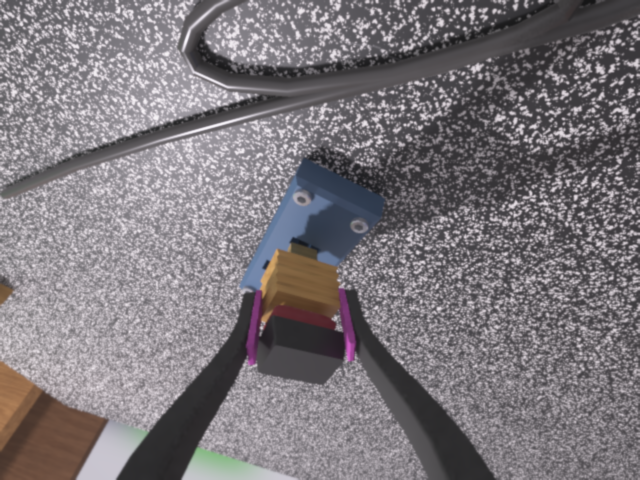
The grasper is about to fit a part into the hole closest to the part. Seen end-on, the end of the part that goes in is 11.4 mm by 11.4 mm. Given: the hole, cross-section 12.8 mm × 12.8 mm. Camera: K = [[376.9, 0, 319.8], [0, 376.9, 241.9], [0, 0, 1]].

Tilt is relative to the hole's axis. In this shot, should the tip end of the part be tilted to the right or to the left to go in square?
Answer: It should be tilted to the right.
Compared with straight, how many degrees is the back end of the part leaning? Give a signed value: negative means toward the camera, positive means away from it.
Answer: -15.3°
